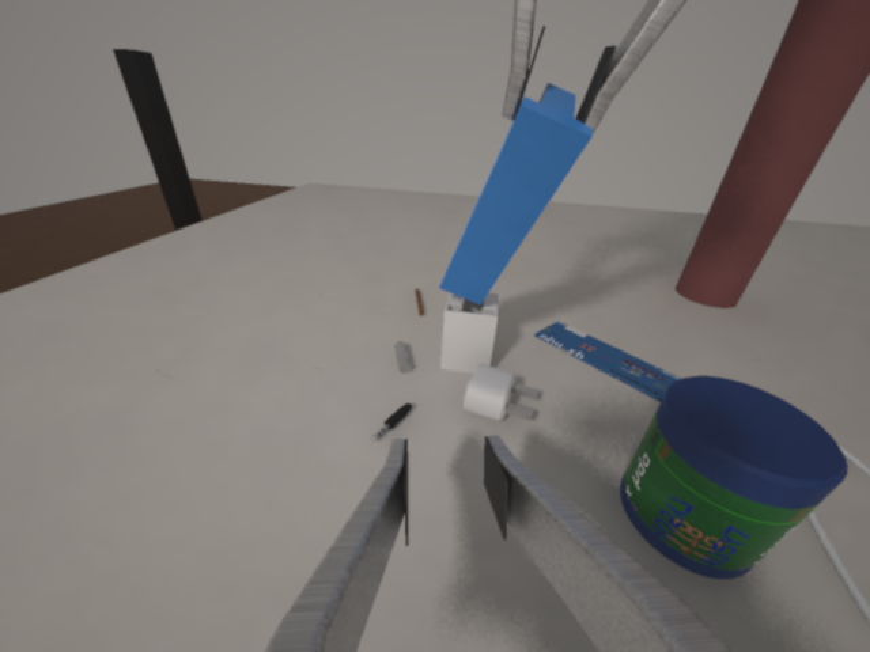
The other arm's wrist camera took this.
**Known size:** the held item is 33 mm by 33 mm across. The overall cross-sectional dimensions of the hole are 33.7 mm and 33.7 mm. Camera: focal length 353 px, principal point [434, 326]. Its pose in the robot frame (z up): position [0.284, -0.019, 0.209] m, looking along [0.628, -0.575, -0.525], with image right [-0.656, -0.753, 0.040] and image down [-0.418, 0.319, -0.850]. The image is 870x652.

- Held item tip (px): [464, 280]
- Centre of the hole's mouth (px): [472, 301]
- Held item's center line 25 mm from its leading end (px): [476, 259]
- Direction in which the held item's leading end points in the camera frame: [-0.26, 0.50, 0.83]
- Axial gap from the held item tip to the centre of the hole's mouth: 0.0167 m
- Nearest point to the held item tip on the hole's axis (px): [475, 282]
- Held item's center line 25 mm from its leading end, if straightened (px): [467, 248]
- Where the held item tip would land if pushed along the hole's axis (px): [462, 299]

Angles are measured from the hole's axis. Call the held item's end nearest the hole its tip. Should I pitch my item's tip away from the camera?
No.

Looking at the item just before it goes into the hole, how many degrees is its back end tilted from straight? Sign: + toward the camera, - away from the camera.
+26°

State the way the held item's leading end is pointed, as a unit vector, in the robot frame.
[0.48, -0.13, -0.87]

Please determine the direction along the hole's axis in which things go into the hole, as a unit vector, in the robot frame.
[0.00, 0.00, -1.00]

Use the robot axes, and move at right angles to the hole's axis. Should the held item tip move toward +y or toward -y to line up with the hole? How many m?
0.0042 m -y

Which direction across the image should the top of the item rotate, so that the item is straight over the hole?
Left

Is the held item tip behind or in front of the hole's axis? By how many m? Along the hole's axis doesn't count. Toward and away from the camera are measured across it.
Can't tell exactly from this view: somewhere between 0.0050 m in front and 0.0050 m behind. I'd look again from closer, or from another side.

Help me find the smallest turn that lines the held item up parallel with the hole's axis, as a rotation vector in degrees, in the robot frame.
[8, 29, 0]
